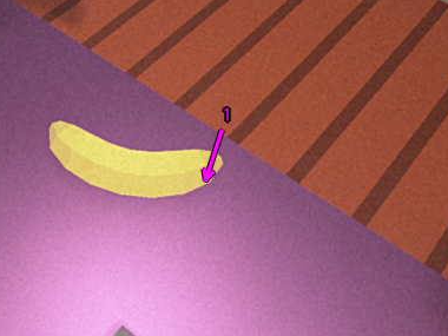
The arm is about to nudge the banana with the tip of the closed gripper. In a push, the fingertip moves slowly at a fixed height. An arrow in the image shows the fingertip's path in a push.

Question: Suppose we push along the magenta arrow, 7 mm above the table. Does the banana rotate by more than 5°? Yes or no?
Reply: Yes
